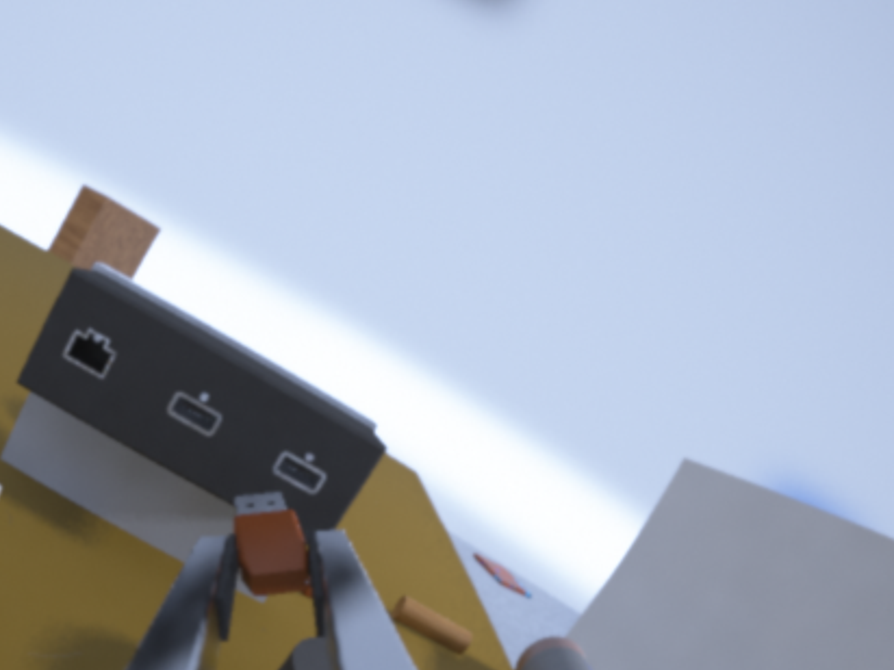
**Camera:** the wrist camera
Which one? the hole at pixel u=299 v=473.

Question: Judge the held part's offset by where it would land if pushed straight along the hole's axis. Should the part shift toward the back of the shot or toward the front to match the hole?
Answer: Toward the front

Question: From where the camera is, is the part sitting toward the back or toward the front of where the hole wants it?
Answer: back

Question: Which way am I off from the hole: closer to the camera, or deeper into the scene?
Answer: Deeper into the scene.

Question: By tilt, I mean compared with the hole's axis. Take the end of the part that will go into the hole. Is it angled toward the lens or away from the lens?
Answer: Toward the lens

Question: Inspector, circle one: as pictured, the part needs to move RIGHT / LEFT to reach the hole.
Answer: Right

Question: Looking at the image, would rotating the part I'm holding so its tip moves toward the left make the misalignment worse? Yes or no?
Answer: Yes

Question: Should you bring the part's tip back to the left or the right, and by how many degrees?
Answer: The right, 5.4°

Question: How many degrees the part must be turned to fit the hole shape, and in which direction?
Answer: 33.9° clockwise
